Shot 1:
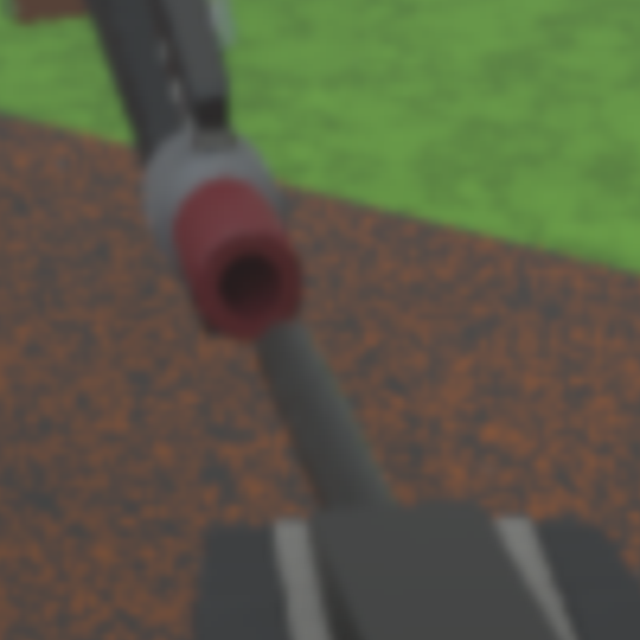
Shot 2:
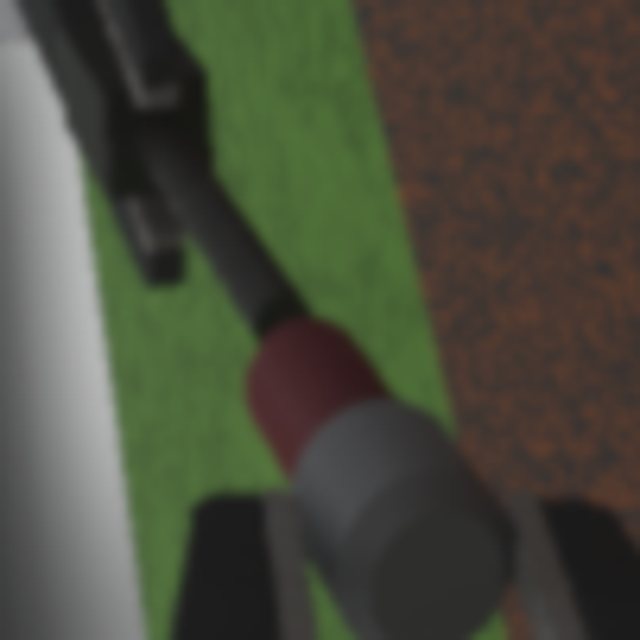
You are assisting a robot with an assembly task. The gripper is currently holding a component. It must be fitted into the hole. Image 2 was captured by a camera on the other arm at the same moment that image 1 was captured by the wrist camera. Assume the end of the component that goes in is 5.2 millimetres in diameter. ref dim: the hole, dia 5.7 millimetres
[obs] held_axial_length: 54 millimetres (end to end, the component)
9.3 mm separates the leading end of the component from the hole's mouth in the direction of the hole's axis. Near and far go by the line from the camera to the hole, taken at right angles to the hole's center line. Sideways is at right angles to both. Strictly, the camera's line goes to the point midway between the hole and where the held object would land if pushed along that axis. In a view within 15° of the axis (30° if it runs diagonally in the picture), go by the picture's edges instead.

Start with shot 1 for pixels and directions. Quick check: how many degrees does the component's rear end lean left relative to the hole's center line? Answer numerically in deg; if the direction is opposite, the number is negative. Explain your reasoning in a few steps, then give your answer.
Tip at (286, 353)
30 mm back along its center line: (379, 552)
If it were straight, that would be at (379, 552)
The difference has a component of 0.0 px right
At about 14.65 px/mm, that's 0.0 / 14.65 = 0.0 mm
Its rear end leans asin(0.0 / 30) = 0° that way
Answer: 0

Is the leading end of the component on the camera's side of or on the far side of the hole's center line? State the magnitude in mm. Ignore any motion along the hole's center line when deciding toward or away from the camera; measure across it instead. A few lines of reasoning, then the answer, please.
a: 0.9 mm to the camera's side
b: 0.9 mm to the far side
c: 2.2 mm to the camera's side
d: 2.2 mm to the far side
Shot 1: tip at (286, 353), hole at (250, 285)
Shot 2: tip at (283, 324), hole at (303, 378)
Let g be the gap along the axis, d the offset away from shot 1's camera, and s the offset to the right in shot 1
s ≈ 0.4 mm
In shot 1 it looks 5.8 mm out along the axis: 0.41 g + 0.91 d = 5.8
In shot 2 it looks 3.9 mm out along the axis: 0.59 g - 0.63 d - 0.51 s = 3.9
Solving: g = 9.3 mm, d = 2.2 mm
Answer: d

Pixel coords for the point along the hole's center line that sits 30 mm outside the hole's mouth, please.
(329, 457)

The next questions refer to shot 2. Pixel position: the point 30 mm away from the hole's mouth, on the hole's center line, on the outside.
(184, 196)

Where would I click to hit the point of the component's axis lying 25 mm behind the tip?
(189, 184)

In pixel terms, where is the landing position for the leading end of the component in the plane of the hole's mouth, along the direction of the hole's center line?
(326, 388)

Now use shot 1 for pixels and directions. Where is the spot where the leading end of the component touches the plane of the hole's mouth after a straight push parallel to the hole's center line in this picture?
(264, 306)

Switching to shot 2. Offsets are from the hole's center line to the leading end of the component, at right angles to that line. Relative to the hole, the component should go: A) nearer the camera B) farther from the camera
A

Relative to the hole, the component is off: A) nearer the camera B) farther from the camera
B
